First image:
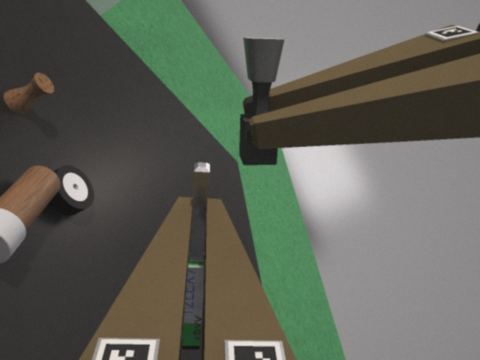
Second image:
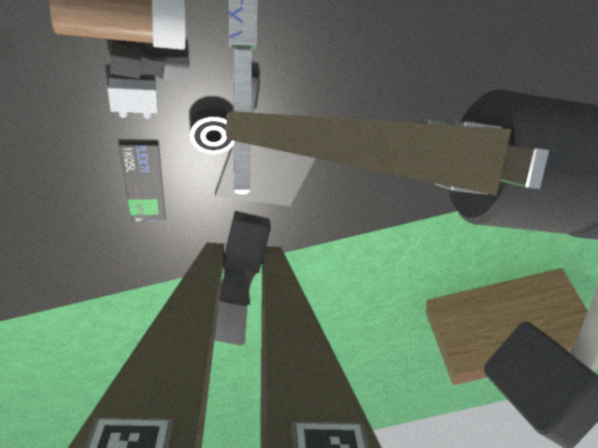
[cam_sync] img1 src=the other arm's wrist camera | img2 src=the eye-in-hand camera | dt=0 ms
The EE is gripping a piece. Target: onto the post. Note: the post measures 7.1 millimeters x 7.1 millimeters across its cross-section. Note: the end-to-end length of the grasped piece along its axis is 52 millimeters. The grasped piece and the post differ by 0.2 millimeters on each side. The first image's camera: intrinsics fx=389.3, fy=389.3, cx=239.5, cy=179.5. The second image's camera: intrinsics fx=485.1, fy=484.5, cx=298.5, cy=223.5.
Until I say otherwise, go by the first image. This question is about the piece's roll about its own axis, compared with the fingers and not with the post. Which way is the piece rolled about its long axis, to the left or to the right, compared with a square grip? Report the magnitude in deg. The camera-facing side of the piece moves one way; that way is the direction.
0°

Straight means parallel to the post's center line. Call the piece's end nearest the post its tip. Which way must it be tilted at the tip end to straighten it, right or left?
left

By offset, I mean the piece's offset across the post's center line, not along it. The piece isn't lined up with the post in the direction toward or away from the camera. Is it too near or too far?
Too near

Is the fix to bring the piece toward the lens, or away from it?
Away from the lens, 1 mm.

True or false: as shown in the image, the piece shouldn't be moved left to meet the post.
False

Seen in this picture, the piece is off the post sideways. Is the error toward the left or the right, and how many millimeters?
Toward the right, 25 mm

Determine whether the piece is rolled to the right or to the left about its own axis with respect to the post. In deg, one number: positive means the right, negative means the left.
4

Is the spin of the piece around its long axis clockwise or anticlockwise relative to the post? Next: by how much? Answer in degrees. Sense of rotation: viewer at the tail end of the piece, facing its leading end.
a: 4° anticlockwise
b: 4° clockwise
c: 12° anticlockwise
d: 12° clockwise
a

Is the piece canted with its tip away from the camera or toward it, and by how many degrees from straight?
Tip toward the camera, 12°

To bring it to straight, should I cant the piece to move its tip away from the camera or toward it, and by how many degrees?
Tip away from the camera, 12°

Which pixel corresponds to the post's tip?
x=202, y=164

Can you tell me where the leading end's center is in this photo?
x=257, y=159

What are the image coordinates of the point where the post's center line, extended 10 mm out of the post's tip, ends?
x=203, y=145

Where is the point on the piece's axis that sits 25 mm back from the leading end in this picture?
x=260, y=104

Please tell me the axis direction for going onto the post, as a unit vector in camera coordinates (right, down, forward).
[-0.11, 0.83, 0.55]

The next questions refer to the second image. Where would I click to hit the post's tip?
x=241, y=192

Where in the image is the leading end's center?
x=252, y=218

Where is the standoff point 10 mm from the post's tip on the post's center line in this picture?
x=241, y=214

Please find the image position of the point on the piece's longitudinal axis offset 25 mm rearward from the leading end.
x=238, y=276

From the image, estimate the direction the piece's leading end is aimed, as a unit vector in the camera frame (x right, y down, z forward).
[0.26, -0.94, -0.24]

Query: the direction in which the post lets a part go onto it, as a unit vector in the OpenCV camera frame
[0.03, -0.97, -0.22]

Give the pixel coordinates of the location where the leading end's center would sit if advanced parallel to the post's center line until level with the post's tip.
x=252, y=203

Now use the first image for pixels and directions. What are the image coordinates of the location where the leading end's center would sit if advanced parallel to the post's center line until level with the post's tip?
x=255, y=171
